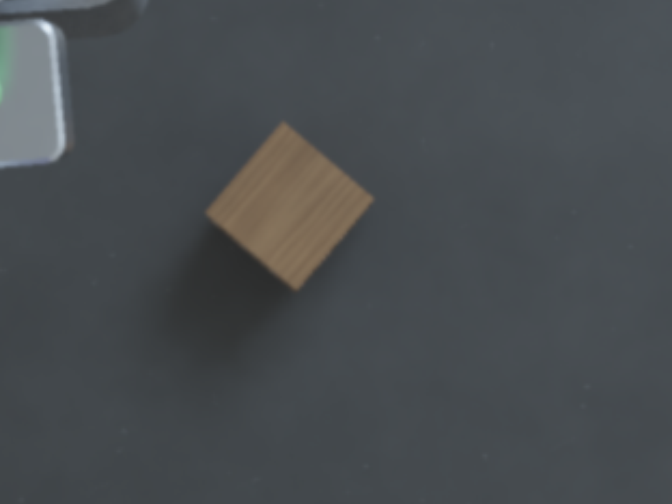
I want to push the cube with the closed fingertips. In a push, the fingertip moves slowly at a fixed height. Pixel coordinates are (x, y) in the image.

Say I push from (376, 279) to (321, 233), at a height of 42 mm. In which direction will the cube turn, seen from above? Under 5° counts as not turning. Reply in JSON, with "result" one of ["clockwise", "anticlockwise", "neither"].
{"result": "neither"}
